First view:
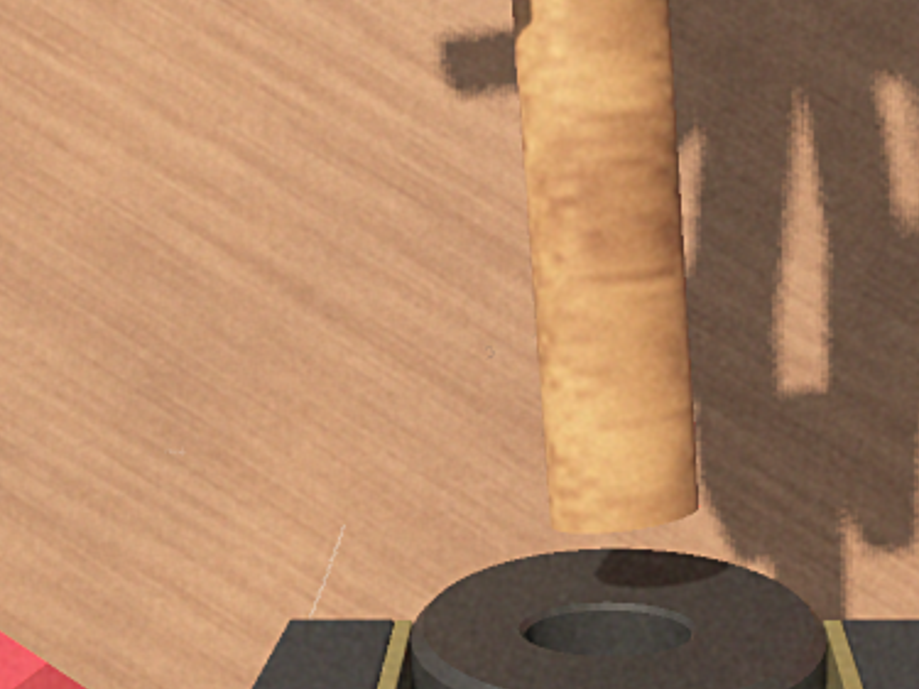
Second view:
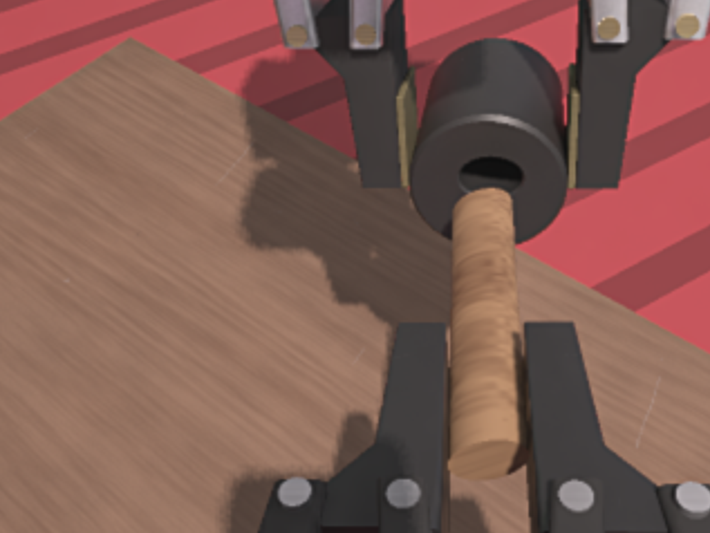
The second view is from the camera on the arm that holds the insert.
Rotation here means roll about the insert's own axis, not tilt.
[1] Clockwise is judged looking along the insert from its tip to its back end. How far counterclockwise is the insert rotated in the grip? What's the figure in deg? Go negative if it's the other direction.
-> -28
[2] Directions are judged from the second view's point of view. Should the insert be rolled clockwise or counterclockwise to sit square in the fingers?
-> Clockwise
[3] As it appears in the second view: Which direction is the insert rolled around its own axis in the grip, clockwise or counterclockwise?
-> Counterclockwise
